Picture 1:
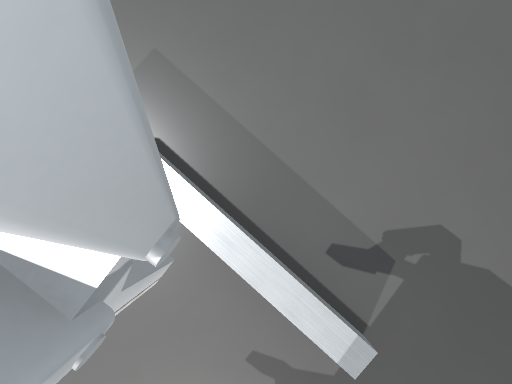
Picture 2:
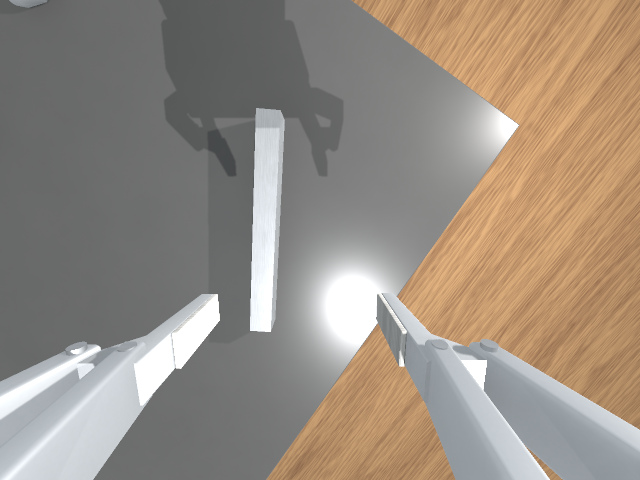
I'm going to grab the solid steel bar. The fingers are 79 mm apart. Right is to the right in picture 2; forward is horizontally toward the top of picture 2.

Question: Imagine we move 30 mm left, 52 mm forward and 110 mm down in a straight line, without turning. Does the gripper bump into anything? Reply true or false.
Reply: false
